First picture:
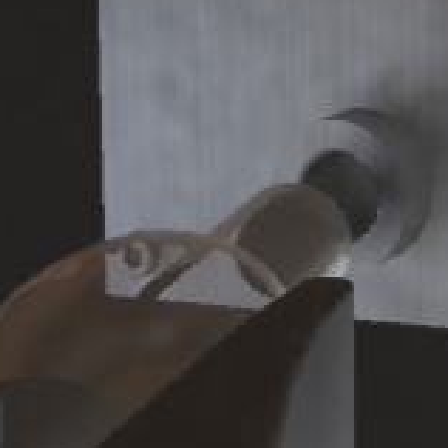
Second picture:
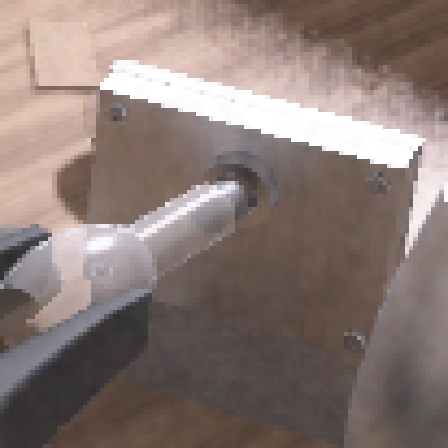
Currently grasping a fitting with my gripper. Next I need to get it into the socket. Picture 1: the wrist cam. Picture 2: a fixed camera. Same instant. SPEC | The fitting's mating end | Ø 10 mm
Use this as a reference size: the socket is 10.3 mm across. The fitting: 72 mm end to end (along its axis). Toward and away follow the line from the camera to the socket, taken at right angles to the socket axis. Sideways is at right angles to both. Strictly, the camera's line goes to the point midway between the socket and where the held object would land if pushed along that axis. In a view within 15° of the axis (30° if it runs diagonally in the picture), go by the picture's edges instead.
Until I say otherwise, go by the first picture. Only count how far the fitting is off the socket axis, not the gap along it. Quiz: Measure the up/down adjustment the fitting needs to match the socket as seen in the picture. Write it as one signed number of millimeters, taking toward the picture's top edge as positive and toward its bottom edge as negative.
+2 mm
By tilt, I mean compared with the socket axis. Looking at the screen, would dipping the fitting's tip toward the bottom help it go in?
Yes
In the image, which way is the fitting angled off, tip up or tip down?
Tip up
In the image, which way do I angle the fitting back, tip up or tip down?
Tip down
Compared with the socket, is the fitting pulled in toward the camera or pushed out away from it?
Pushed out
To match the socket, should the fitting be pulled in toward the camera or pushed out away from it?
Pulled in
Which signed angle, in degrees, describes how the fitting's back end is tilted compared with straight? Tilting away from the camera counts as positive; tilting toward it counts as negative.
-18°
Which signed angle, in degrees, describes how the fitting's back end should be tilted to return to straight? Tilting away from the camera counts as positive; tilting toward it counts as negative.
+18°
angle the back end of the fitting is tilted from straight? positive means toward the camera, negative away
+18°
